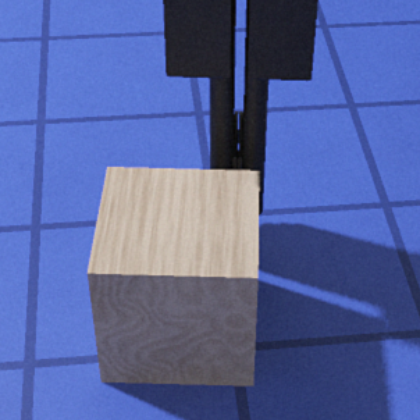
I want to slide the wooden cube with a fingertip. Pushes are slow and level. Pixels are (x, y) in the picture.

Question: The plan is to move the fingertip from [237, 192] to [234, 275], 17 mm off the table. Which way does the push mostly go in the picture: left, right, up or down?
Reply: down

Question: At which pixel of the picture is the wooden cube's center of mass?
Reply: [180, 276]

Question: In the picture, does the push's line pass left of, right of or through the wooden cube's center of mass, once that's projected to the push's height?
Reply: Right of it

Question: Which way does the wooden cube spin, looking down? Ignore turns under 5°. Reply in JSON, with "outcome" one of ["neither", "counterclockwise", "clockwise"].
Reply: {"outcome": "clockwise"}
